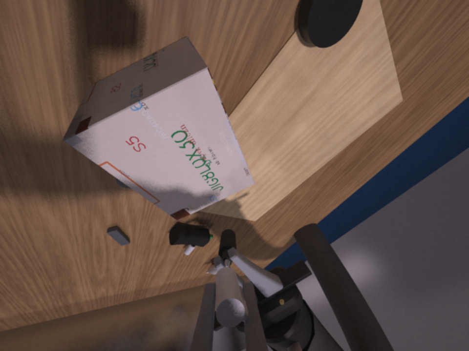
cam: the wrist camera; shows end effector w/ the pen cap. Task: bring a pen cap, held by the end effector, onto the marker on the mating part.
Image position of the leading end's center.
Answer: (226, 277)
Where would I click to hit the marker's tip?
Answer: (226, 267)
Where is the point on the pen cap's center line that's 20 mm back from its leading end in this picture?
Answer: (228, 298)
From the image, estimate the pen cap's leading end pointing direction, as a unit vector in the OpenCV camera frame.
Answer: [-0.11, 0.01, 0.99]
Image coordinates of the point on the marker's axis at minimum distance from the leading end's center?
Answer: (226, 287)
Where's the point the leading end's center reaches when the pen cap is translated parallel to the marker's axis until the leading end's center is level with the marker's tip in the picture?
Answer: (227, 259)
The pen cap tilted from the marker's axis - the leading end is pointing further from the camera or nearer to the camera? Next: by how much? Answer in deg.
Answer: 2° further
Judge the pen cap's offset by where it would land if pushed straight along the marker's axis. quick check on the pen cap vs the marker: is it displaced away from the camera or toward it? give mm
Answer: toward the camera, 6.2 mm
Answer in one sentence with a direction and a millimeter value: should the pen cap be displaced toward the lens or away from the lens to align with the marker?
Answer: It should be displaced 6.2 mm away from the lens.
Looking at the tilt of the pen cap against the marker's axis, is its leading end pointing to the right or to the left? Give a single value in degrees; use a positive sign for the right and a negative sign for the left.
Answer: -5
